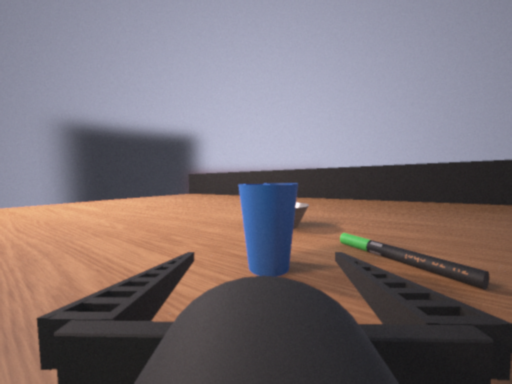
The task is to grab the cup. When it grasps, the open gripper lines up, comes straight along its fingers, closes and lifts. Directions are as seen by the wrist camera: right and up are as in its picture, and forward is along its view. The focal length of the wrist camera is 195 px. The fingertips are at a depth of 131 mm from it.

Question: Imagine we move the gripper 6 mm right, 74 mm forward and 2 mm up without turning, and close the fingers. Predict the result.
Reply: It's held firmly, and lifts cleanly.

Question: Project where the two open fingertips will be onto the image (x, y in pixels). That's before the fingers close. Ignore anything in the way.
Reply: [222, 231] and [312, 231]

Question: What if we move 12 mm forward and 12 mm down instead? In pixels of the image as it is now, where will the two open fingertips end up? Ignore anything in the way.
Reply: [199, 267] and [328, 267]

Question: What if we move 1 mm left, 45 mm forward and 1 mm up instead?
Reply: [209, 238] and [313, 238]

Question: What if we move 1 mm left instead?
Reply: [192, 256] and [332, 256]

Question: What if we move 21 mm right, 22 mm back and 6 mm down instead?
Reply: [218, 279] and [388, 280]
